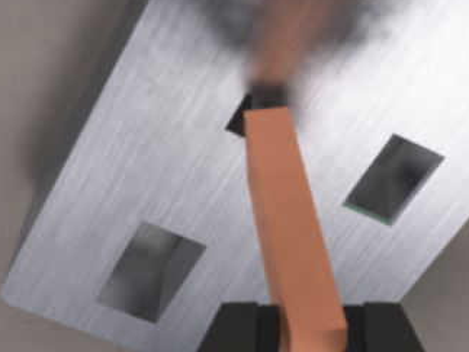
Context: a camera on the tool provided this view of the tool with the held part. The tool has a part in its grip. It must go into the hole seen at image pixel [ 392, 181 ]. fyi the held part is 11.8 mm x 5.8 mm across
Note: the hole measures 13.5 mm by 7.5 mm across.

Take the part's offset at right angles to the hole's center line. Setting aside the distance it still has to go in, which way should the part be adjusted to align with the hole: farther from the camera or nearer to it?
Farther

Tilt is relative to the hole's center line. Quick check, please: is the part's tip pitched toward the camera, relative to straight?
Yes

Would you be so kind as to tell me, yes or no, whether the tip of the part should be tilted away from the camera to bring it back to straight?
Yes

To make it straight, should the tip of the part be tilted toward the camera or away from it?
The tip should be tilted 2° away from the camera.

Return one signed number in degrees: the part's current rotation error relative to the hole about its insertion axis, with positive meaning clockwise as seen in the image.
-29

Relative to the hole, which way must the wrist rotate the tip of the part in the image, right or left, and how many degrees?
Right, 10 degrees

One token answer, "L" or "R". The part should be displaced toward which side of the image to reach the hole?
R

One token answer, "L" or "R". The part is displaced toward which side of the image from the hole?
L

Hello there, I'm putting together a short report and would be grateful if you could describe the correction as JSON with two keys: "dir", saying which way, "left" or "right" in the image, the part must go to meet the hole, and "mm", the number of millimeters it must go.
{"dir": "right", "mm": 17}
